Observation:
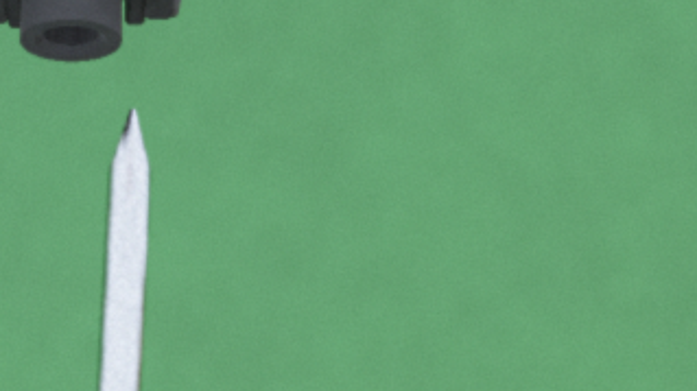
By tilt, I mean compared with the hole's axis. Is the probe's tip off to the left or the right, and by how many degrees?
The right, 3°
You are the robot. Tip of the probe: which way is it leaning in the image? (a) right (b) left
a
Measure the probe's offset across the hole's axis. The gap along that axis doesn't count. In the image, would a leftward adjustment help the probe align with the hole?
Yes
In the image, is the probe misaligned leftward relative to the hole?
No
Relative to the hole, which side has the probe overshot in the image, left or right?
Right
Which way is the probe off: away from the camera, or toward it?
away
